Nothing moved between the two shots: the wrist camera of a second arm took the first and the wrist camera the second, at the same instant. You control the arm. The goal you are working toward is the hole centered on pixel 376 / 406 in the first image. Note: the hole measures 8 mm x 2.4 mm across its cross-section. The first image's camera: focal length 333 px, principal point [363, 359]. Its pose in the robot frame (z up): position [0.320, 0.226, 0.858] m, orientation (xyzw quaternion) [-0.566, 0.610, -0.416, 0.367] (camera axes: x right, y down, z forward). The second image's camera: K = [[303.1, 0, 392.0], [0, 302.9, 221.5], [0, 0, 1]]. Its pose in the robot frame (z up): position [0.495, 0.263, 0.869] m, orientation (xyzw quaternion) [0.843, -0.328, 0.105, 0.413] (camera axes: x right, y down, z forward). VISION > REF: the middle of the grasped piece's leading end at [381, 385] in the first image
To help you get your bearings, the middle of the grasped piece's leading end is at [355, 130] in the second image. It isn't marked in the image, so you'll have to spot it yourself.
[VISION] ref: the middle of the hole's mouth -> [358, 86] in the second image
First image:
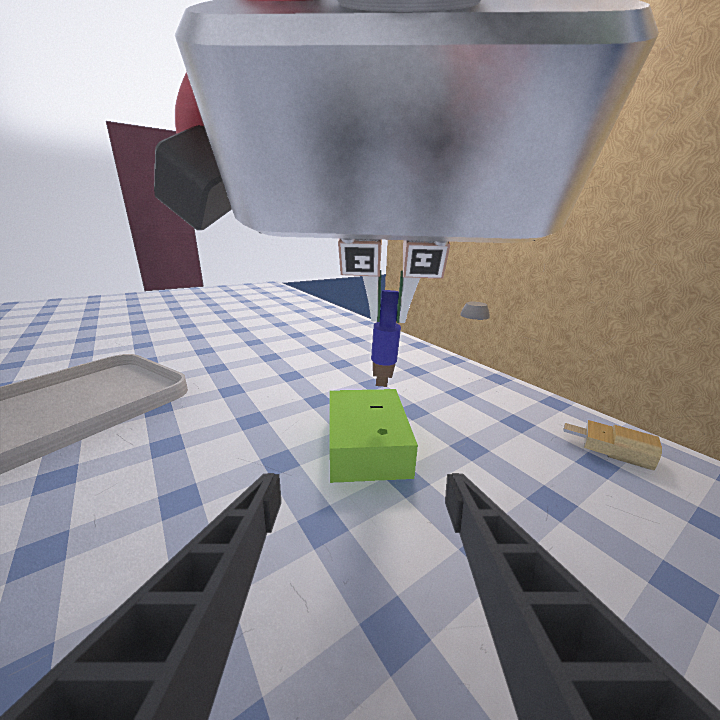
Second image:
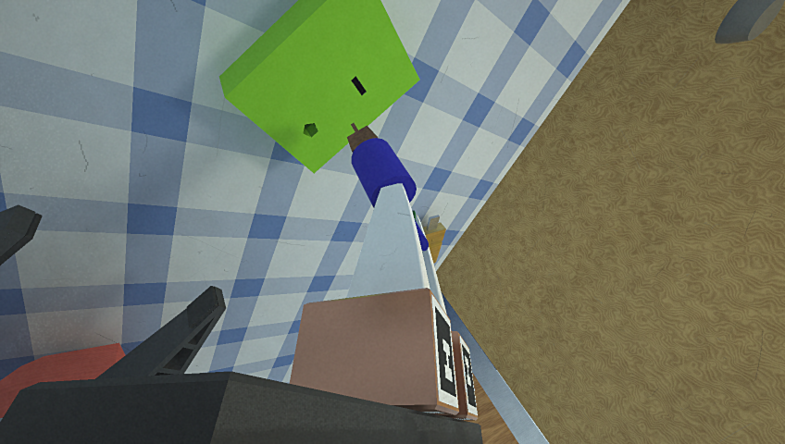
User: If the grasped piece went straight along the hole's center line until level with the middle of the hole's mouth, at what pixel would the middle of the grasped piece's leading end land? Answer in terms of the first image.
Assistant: [379, 417]

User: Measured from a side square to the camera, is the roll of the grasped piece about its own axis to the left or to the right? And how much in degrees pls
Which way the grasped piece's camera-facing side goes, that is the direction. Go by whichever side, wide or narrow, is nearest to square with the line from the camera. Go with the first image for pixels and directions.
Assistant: Unclear from this view: probably between 26° left and 14° right. I'd look again from closer, or from another side.

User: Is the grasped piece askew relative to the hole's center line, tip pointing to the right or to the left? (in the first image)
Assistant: left

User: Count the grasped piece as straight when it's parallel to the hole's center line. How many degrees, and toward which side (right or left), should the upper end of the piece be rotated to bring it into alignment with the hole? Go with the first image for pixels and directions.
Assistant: 2° to the left

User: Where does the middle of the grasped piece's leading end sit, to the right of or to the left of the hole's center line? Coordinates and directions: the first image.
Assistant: right

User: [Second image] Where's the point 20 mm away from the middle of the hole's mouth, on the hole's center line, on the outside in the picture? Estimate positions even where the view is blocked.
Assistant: [378, 104]

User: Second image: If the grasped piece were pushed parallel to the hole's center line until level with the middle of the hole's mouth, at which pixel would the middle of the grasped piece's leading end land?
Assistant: [336, 107]

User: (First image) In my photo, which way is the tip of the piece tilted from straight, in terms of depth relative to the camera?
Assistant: Away from the camera

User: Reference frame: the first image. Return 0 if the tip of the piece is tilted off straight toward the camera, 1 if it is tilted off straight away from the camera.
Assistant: 1

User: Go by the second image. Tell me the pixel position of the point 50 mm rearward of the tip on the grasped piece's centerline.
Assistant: [409, 221]

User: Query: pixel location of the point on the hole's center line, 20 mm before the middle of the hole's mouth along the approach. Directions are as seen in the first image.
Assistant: [377, 379]

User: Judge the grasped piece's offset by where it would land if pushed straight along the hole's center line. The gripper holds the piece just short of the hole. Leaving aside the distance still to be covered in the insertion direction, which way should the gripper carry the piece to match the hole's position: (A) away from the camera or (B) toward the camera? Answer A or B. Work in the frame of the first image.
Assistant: A

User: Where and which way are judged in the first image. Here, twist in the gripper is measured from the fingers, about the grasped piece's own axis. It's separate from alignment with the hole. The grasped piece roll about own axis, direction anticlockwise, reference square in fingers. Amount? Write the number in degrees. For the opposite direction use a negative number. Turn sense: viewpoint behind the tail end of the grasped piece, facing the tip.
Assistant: 0

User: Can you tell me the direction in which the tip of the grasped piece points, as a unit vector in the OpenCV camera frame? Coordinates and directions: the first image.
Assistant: [-0.06, 0.88, 0.48]

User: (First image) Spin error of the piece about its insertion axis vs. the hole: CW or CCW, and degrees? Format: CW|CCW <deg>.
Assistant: CW 9

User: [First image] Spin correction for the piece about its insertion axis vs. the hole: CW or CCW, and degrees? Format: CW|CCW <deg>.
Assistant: CCW 9

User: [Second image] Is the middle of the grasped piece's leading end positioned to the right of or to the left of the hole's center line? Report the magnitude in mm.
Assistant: left, 10.9 mm

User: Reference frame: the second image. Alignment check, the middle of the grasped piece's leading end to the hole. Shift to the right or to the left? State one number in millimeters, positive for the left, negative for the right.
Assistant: -10.9

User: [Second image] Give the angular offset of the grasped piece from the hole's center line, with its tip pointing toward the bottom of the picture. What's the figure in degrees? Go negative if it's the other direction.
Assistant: -4

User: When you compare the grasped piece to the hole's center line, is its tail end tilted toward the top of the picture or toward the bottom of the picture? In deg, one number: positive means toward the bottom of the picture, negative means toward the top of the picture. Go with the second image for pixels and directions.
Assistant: +4
